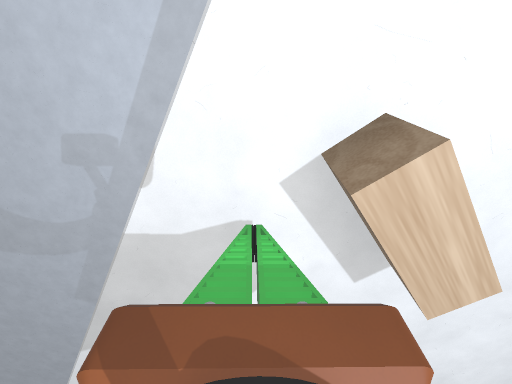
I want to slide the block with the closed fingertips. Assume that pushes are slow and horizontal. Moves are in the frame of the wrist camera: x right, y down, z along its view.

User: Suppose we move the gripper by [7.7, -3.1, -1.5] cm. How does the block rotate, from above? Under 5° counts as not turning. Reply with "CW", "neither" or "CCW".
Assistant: CW
